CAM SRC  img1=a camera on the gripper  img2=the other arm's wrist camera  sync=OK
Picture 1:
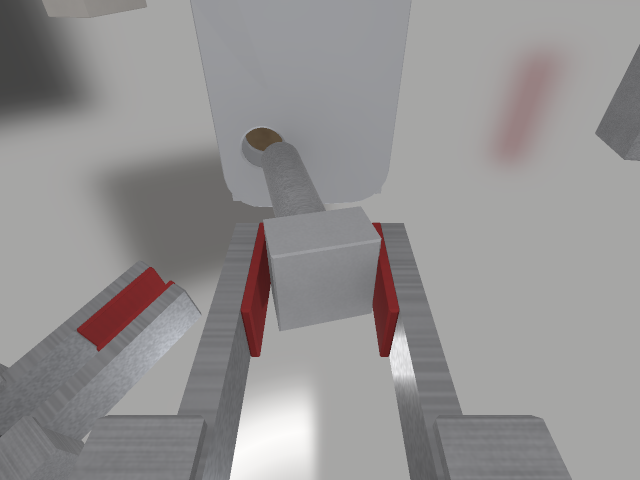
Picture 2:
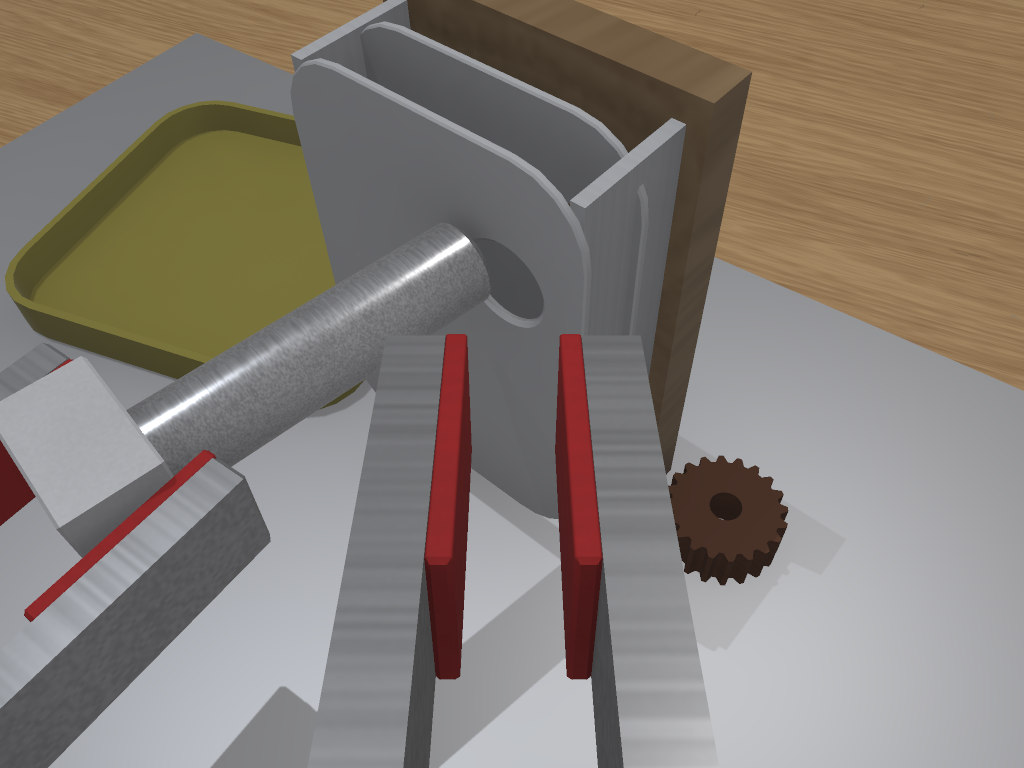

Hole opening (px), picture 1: (263,149)
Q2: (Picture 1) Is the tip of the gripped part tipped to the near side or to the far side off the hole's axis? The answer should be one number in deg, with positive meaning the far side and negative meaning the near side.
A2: 2
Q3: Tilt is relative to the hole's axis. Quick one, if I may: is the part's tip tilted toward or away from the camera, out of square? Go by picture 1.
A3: Away
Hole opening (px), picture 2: (503,284)
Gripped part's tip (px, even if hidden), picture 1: (280,159)
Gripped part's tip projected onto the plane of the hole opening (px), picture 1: (280,156)
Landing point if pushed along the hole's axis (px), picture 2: (475,252)
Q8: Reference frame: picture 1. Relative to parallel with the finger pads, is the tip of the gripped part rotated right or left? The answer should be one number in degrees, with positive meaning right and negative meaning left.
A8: -14
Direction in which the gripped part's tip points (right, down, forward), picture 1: [-0.24, -0.59, 0.77]
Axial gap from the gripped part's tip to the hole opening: 2.3 mm
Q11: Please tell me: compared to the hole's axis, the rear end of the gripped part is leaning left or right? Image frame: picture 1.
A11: Right
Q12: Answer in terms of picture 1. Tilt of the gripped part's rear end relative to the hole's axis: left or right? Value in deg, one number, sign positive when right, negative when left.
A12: 8
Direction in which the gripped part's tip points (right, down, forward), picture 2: [0.75, -0.53, 0.38]
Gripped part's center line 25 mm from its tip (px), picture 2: (355,329)
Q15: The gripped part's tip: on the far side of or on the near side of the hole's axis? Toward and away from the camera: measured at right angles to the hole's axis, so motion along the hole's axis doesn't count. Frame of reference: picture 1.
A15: Far side
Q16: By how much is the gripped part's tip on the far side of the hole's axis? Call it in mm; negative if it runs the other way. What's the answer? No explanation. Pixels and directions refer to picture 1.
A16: 3.1
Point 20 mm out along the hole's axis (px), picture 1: (261,171)
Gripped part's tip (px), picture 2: (466,259)
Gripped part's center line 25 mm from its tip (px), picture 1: (290,187)
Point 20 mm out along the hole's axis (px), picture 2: (428,346)
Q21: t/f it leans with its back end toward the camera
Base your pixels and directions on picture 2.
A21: false
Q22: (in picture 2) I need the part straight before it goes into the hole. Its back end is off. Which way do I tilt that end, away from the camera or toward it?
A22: Toward the camera.
